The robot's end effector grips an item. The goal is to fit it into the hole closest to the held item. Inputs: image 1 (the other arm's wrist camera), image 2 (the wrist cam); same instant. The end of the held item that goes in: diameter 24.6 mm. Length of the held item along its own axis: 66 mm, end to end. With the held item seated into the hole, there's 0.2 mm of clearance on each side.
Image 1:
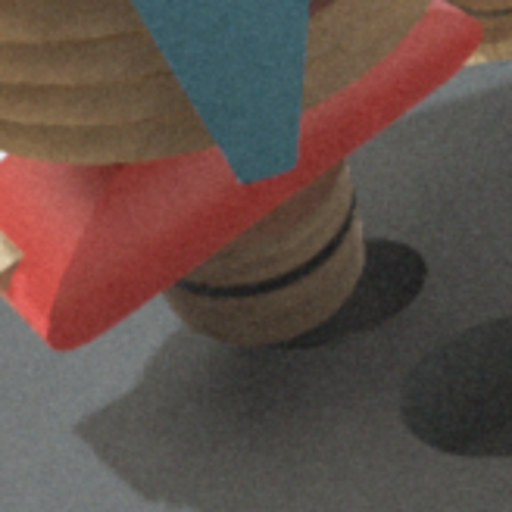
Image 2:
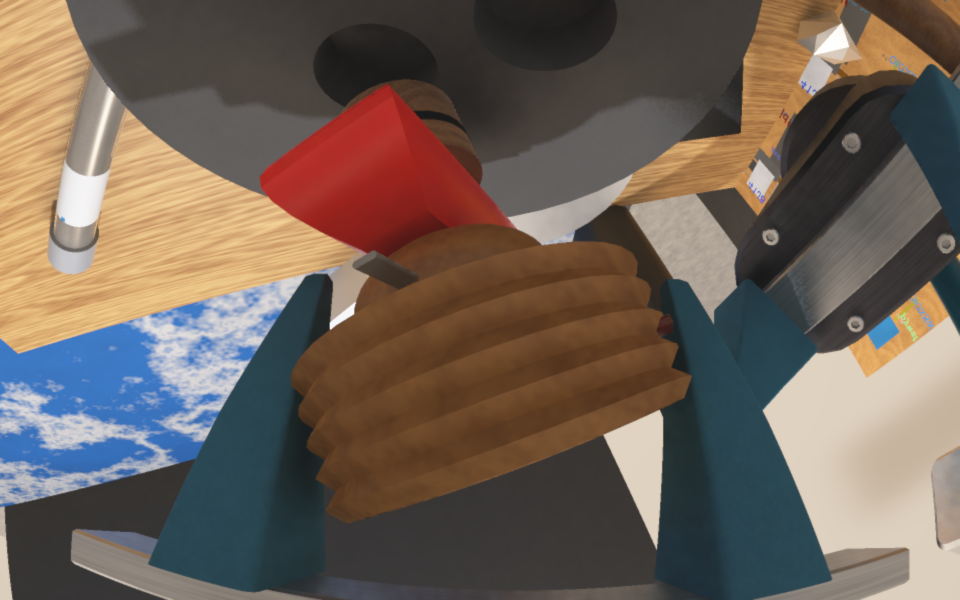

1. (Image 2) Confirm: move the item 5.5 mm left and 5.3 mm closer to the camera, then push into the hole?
Not yet. Tilt the item's tail end 20.3° left and 6.4° farther from the camera, pivoting on its tip. Then make that move, and guide it straight in.

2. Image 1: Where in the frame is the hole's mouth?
[329, 290]

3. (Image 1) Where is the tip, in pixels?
[264, 264]

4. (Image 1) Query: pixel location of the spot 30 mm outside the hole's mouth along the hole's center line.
[261, 72]

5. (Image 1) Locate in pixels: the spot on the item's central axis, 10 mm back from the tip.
[247, 208]

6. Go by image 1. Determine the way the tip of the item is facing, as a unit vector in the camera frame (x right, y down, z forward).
[0.16, 0.72, 0.67]

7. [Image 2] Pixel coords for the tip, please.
[393, 125]

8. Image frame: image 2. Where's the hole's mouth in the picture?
[375, 73]

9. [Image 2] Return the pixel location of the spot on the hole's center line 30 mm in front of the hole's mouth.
[348, 199]

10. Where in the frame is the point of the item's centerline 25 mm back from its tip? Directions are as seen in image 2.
[429, 228]

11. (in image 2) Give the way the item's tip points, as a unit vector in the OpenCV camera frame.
[-0.34, -0.88, 0.35]

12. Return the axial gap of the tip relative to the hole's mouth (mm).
8.2

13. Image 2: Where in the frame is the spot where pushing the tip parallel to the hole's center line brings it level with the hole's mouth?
[398, 96]

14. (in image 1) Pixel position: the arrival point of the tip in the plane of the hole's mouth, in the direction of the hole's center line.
[283, 322]

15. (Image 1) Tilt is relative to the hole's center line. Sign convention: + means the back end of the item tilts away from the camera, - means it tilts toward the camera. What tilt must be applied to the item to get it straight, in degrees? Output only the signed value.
+21.3

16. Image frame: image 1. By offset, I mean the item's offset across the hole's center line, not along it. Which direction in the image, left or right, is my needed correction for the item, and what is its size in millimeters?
Right, 6.5 mm

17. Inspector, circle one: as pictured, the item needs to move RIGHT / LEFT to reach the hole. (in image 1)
Right
